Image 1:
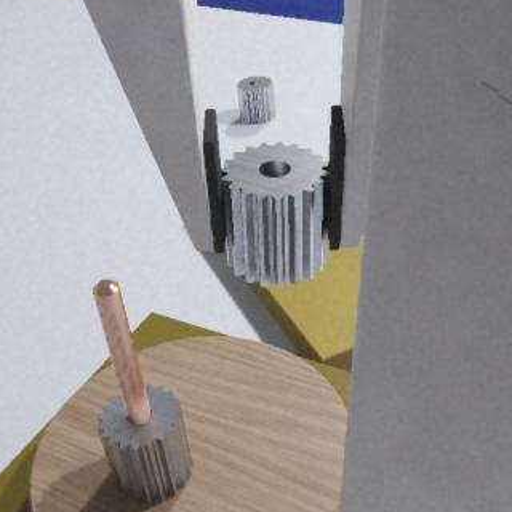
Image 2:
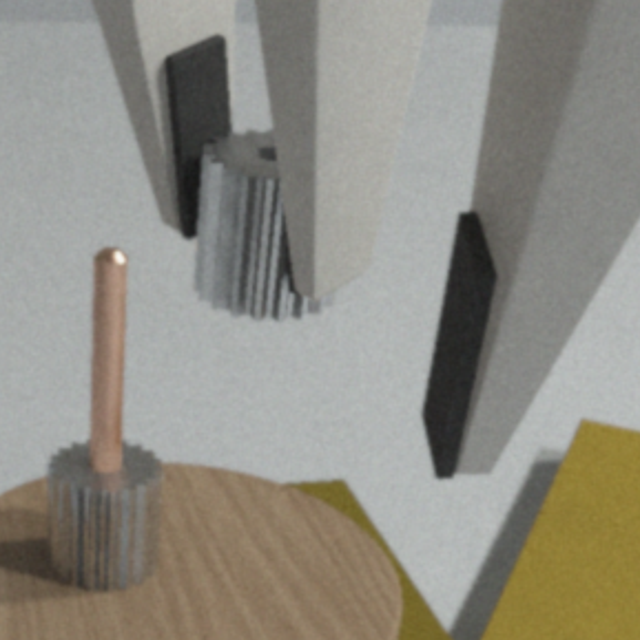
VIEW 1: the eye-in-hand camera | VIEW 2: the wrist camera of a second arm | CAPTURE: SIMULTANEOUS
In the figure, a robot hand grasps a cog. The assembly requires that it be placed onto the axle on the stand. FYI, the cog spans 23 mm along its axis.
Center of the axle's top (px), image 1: (104, 283)
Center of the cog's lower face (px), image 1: (276, 255)
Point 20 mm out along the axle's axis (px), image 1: (85, 211)
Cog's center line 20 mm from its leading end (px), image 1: (274, 179)
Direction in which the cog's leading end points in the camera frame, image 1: [0.04, 0.81, 0.58]
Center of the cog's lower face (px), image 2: (264, 290)
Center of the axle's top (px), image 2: (110, 249)
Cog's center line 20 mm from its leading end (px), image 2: (276, 170)
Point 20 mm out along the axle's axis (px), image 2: (113, 141)
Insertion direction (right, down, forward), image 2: [-0.02, 0.89, 0.45]
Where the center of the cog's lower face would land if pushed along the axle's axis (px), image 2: (261, 323)
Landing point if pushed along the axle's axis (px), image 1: (278, 275)
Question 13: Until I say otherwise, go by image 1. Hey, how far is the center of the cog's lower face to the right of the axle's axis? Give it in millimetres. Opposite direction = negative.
+39.5
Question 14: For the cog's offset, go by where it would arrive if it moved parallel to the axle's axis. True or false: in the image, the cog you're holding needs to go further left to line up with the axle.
True
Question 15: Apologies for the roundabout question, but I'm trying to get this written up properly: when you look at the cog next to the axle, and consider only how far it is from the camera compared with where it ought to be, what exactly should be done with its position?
Move it farther from the camera
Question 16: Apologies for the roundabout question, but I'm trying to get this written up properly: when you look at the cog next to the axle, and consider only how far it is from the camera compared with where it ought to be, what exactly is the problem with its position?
It's too close to the camera
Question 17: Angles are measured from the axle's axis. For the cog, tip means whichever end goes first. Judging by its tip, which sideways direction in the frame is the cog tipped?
Left
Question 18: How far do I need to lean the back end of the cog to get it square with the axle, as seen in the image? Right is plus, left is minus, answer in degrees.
-3°
